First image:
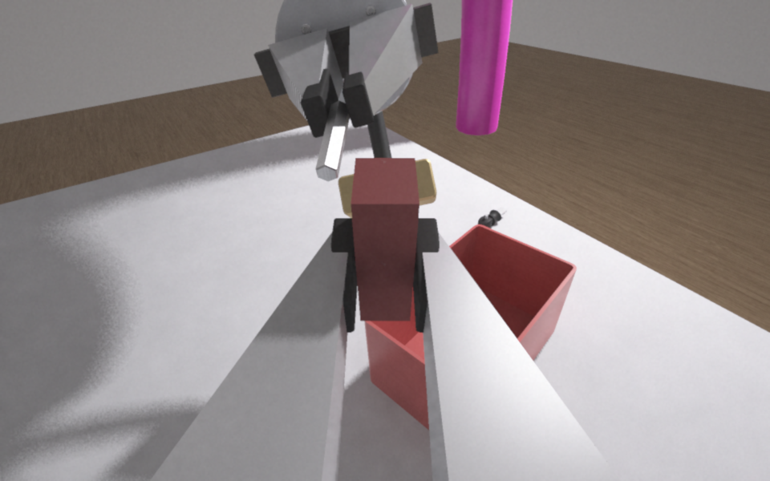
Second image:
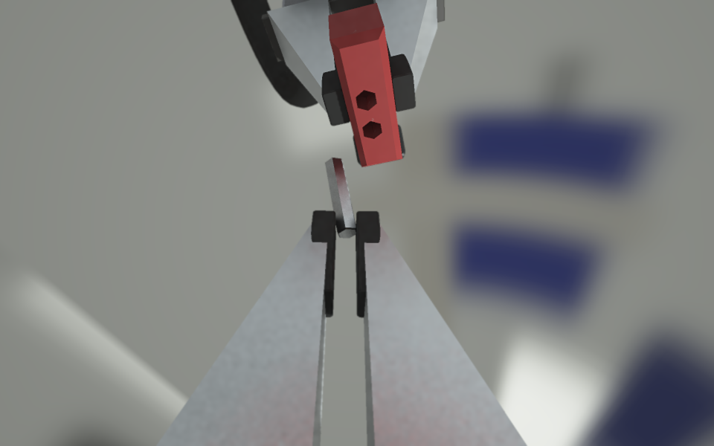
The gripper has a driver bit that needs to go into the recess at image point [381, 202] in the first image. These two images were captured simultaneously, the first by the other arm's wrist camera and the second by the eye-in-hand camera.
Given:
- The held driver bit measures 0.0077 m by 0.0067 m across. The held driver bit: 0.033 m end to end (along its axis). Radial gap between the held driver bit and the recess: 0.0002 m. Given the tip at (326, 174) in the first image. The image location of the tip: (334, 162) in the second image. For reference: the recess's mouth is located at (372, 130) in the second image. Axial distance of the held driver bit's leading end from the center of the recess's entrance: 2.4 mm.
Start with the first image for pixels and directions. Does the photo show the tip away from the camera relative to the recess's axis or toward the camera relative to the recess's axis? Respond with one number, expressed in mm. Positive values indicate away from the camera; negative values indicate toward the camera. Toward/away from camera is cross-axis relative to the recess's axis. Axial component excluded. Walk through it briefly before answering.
Tip at (326, 174), recess at (381, 202)
Gap along the axis ≈ 2.4 mm
Pushed straight in, it lands at (325, 178)
Its miss has a component of 17.7 px toward the camera
Scale that way ≈ 2.48 px/mm
Offset = 17.7 / 2.48 = 7.1 mm
Answer: -7.1
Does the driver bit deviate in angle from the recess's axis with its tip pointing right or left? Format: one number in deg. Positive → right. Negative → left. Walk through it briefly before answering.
Tip at (326, 174)
30 mm back along its center line: (339, 114)
If it were straight, that would be at (335, 127)
The difference has a component of 3.8 px right
At about 2.75 px/mm, that's 3.8 / 2.75 = 1.4 mm
Its back end leans asin(1.4 / 30) = 3° that way, so its tip points left
Answer: -3
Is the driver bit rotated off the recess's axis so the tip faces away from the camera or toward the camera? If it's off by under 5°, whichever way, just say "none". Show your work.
Tip at (326, 174)
30 mm back along its center line: (339, 114)
If it were straight, that would be at (335, 127)
The difference has a component of 14.5 px toward the camera
At about 2.51 px/mm, that's 14.5 / 2.51 = 5.8 mm
Its back end leans asin(5.8 / 30) = 11° that way, so its tip points away from the camera
Answer: away
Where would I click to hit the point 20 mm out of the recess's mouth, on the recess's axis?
(381, 168)
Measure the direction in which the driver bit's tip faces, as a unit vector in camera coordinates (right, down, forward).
[-0.07, 0.82, -0.56]
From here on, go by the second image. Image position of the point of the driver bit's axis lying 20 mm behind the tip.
(341, 203)
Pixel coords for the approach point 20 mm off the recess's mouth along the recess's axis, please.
(378, 163)
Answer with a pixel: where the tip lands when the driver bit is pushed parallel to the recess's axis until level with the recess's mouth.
(333, 159)
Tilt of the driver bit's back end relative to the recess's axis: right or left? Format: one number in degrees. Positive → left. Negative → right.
-5
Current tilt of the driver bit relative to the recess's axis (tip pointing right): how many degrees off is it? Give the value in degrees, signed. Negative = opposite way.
-5
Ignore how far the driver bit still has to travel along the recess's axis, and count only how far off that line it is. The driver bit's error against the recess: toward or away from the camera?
Away
